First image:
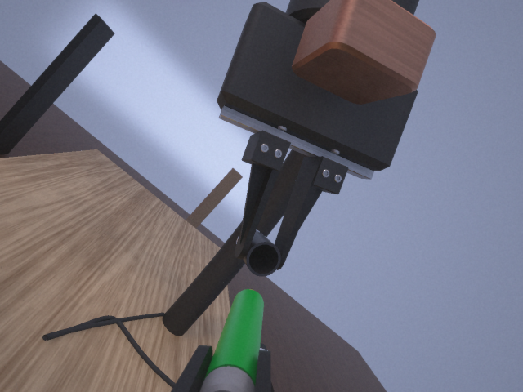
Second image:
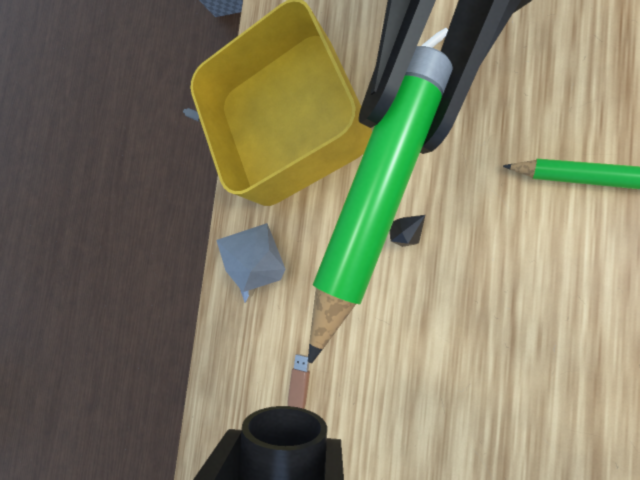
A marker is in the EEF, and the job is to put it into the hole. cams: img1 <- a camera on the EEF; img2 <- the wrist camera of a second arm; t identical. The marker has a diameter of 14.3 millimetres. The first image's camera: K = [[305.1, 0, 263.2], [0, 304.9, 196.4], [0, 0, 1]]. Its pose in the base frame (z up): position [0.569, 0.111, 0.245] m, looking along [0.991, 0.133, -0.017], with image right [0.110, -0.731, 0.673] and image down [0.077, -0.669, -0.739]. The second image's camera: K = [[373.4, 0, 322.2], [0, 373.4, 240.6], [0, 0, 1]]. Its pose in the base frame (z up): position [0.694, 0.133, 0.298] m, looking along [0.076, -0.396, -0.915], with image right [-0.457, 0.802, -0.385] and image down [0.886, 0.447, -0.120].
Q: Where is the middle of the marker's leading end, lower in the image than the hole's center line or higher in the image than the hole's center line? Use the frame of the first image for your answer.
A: lower

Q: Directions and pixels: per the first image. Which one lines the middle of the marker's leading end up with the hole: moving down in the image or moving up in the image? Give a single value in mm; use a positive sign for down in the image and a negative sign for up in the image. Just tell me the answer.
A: -13

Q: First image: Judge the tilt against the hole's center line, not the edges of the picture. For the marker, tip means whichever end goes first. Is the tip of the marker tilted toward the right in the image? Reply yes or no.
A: yes

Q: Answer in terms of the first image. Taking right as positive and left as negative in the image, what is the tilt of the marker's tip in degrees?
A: 16.5°

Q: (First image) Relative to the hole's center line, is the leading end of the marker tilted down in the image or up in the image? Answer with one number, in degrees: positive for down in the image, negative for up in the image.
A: 4.6

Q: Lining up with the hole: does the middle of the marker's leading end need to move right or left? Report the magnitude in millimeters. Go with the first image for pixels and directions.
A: right, 9 mm

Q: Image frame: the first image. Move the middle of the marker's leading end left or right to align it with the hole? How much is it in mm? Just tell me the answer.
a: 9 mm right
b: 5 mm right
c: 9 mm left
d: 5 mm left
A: a
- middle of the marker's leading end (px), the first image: [251, 290]
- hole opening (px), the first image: [263, 259]
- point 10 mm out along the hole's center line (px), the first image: [268, 264]
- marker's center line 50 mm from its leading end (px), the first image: [241, 335]
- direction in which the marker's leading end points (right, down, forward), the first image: [0.04, -0.03, 1.00]
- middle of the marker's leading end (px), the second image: [309, 362]
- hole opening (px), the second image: [285, 425]
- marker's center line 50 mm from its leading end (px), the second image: [375, 193]
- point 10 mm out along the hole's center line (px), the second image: [288, 383]
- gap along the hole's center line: 10 mm
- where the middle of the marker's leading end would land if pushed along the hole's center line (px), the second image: [307, 398]
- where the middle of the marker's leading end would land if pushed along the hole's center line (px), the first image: [247, 282]

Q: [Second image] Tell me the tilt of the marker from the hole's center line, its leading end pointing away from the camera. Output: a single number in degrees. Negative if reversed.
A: -0.3
